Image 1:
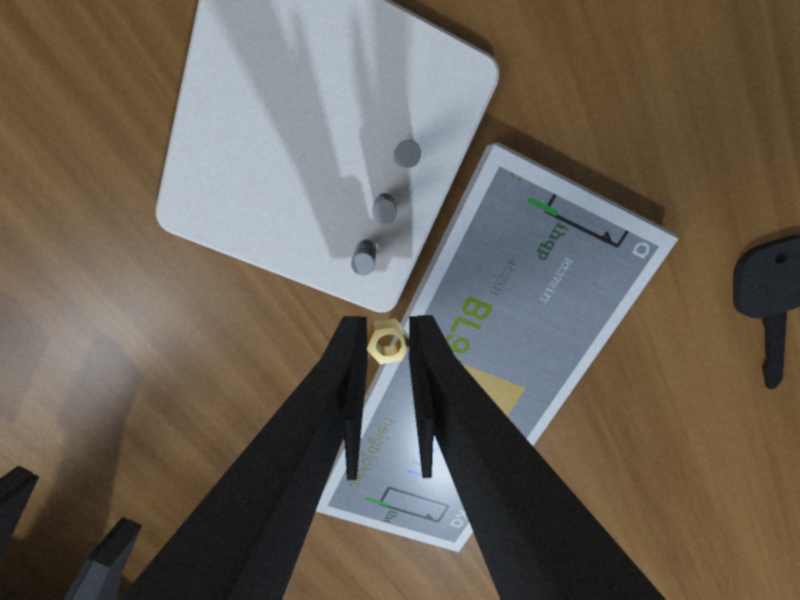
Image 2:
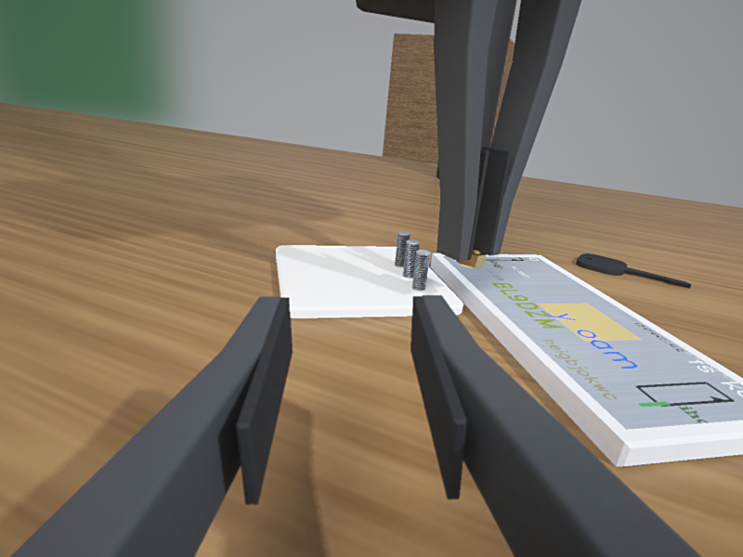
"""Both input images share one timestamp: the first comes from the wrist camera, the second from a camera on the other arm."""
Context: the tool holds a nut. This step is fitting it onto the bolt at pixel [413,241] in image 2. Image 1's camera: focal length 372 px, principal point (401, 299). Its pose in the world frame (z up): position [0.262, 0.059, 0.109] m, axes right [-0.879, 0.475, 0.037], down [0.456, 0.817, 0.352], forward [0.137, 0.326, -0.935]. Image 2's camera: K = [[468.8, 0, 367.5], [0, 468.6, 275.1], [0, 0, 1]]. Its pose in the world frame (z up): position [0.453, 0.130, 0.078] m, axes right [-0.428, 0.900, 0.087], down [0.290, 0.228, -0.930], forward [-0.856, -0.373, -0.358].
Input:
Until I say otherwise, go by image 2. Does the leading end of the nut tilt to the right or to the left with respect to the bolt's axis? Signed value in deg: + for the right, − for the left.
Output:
-5

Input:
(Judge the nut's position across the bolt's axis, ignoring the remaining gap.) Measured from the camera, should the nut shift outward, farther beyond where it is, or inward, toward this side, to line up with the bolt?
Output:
Outward

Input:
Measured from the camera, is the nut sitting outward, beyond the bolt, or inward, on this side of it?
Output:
Inward

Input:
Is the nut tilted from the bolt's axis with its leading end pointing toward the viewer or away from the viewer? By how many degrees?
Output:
Toward, 3 degrees
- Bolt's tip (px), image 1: (384, 211)
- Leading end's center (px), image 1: (386, 335)
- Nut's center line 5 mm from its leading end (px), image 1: (388, 345)
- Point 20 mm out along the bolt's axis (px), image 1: (383, 226)
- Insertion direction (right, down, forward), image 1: [-0.04, -0.35, 0.94]
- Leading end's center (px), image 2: (468, 263)
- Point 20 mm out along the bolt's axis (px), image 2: (419, 195)
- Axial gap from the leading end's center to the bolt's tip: 0.6 mm
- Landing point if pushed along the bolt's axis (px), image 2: (468, 265)
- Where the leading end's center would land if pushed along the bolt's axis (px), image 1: (386, 334)

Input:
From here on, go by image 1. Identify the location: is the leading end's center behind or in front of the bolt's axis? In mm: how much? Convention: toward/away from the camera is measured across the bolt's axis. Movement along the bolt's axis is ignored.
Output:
Behind, 31.6 mm

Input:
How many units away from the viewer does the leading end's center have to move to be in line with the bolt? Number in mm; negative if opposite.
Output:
-31.6
